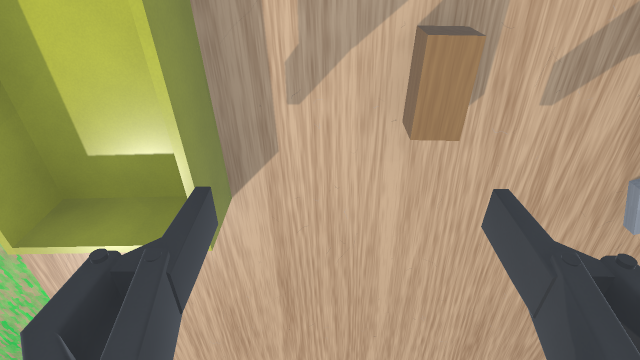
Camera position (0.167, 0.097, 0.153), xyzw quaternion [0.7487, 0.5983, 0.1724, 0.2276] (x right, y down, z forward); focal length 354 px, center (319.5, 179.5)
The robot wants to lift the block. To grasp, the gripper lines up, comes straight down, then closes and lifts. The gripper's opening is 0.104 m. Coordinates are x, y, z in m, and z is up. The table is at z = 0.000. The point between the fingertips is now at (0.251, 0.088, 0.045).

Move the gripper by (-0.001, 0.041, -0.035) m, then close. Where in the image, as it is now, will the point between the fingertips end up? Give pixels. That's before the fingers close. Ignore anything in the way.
(435, 141)

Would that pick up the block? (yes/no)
yes
